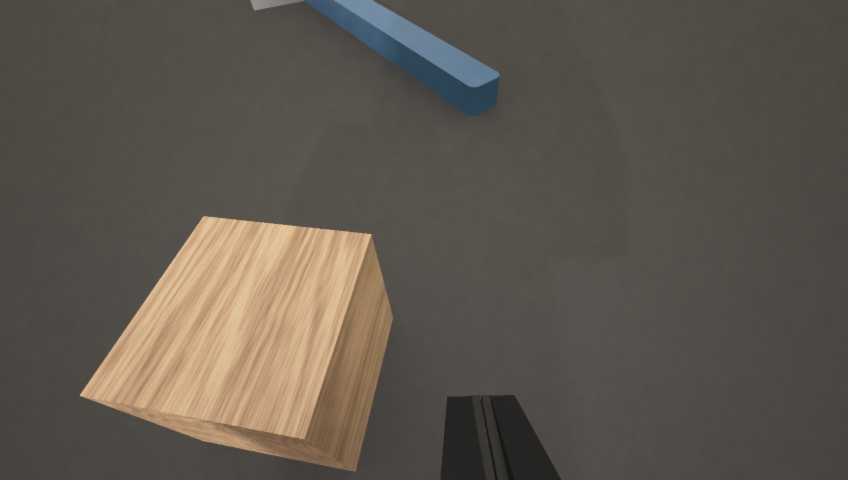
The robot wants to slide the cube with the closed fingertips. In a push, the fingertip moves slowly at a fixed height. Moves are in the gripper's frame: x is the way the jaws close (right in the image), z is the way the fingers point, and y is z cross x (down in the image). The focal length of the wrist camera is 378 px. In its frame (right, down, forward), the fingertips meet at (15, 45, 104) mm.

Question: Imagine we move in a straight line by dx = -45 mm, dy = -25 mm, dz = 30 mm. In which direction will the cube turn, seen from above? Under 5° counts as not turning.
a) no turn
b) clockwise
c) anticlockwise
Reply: c

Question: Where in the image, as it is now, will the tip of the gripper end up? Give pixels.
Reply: (335, 287)

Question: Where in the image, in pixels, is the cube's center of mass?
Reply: (280, 345)
